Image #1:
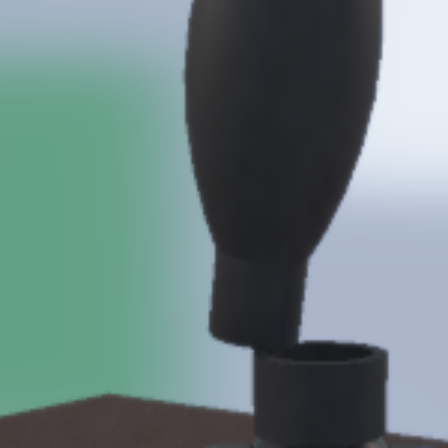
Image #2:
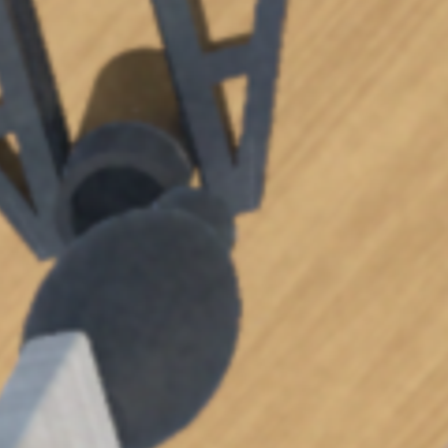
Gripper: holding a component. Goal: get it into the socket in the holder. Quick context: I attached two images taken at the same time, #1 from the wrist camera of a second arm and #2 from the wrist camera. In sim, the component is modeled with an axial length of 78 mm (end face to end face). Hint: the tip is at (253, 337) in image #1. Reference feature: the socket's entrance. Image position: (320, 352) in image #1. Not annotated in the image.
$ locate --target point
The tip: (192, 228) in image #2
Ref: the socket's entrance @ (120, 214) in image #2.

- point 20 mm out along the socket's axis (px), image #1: (320, 145)
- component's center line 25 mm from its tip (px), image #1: (280, 83)
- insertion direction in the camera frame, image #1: [0.00, 0.95, 0.31]
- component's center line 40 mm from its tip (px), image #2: (99, 386)
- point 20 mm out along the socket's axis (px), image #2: (101, 292)
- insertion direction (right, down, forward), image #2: [0.06, -0.33, 0.94]
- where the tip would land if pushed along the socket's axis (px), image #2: (192, 224)
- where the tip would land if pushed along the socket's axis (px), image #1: (253, 347)
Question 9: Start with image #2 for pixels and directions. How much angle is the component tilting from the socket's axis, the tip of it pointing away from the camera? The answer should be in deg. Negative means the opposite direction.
1
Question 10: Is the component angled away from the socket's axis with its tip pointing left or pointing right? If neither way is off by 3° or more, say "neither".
right
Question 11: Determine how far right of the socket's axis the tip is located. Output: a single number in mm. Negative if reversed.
7.5
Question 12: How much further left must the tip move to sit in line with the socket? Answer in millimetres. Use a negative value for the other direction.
7.5
